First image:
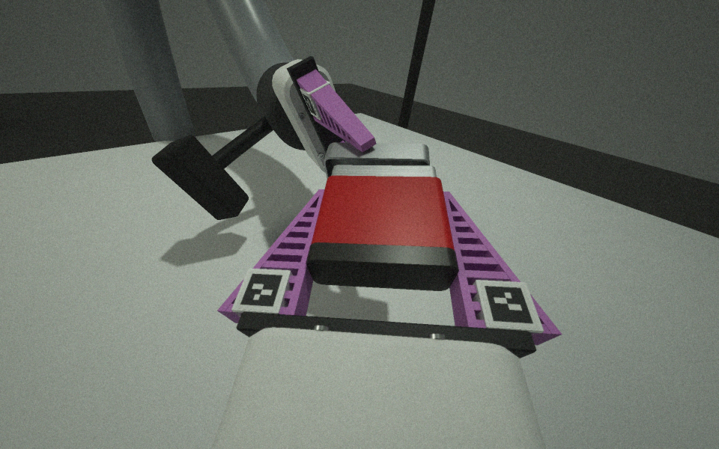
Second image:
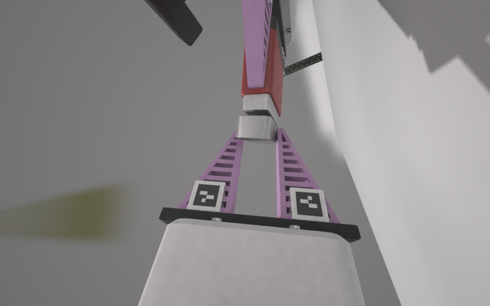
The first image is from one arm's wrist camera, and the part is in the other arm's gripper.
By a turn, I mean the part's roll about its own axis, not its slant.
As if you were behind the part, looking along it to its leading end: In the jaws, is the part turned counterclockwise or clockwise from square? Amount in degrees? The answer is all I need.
Counterclockwise, 12.9 deg
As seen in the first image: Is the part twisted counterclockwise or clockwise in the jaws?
Clockwise
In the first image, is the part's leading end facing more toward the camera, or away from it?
Toward
